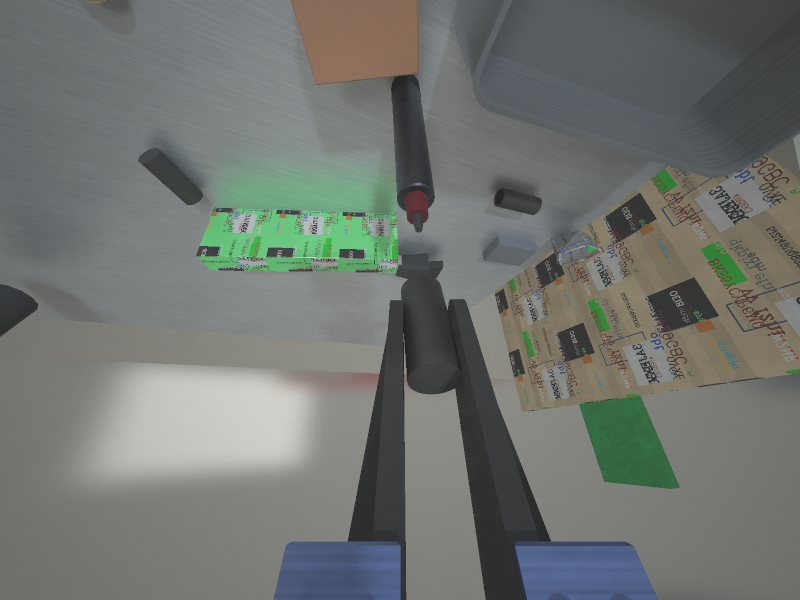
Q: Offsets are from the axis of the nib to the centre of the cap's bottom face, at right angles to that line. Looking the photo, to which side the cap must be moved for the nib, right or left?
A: Right

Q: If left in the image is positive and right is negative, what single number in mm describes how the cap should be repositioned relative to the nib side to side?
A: -1 mm

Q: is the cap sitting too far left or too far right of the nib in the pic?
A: too far left

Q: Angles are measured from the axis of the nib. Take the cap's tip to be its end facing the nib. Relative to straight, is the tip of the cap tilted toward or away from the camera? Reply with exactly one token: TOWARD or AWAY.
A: AWAY

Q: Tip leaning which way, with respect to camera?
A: Away from the camera.

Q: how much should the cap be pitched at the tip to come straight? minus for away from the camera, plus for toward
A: +21°

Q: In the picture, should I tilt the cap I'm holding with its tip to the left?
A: No

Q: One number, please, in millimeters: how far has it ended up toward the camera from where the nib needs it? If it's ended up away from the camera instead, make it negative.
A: -2 mm
